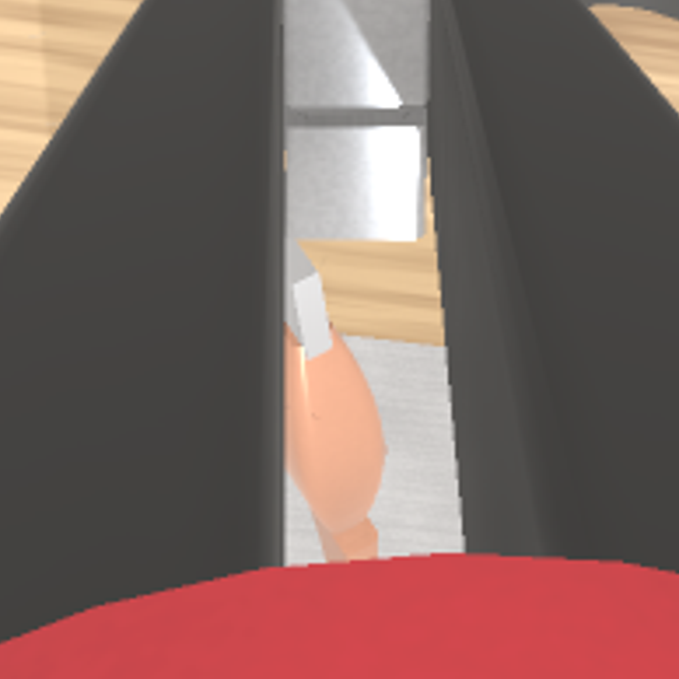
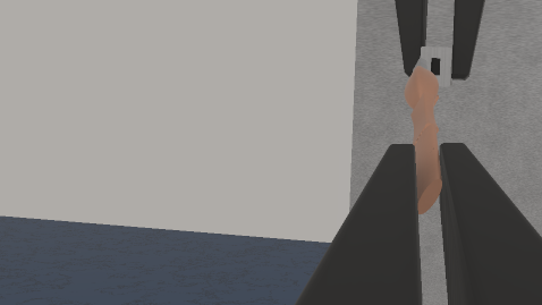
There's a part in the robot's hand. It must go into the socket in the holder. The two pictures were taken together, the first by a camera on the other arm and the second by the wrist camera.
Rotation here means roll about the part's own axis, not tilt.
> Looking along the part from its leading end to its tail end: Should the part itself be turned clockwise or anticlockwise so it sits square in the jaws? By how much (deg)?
Clockwise, 29°
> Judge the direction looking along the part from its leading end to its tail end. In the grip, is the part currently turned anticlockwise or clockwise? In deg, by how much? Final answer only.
Anticlockwise, 29°
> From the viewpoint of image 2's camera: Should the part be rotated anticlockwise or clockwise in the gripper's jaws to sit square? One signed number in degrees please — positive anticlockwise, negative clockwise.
29
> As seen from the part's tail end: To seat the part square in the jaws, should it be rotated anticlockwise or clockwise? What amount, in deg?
Anticlockwise, 29°
